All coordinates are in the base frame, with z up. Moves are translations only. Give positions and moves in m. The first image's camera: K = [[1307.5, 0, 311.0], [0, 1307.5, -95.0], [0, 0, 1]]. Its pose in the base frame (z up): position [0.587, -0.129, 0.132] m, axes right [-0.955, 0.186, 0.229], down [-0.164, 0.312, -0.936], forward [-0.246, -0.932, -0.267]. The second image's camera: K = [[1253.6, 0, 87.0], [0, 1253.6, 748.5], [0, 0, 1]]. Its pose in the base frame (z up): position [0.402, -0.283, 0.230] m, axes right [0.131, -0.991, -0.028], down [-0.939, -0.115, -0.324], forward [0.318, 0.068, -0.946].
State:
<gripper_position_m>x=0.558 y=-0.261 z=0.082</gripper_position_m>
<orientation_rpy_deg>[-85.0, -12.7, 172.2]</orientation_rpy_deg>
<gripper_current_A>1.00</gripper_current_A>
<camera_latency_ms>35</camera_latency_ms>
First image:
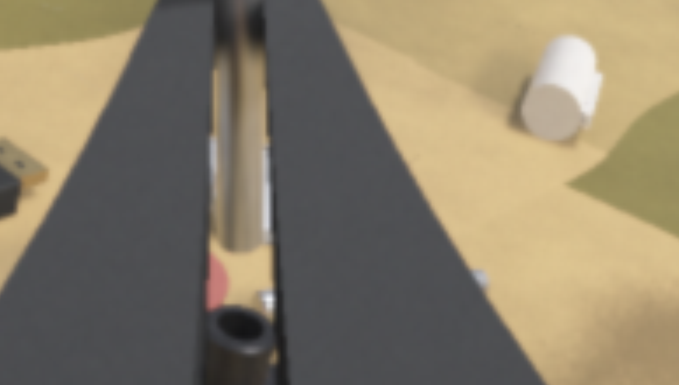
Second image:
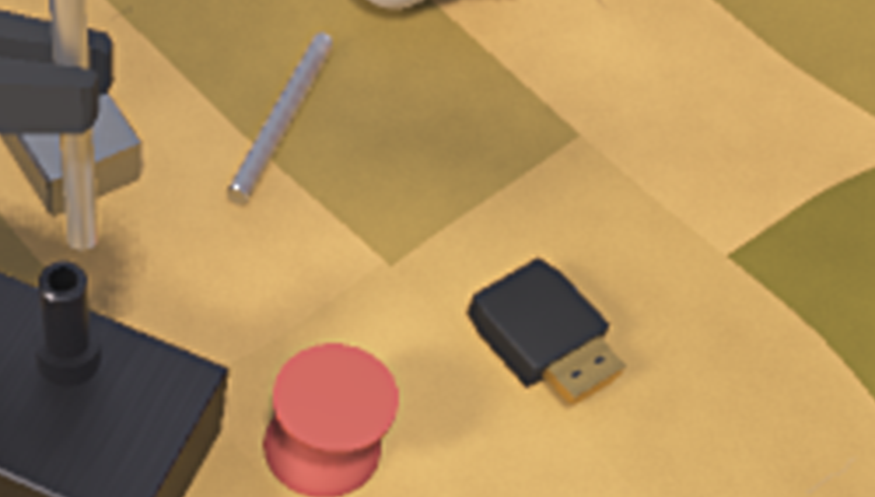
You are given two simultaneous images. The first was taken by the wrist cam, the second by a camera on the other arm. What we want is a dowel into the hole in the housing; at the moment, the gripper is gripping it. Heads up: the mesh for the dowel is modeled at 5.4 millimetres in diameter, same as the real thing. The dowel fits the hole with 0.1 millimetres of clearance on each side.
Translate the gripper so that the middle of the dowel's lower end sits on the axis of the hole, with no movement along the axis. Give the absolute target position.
x=0.557 y=-0.257 z=0.082
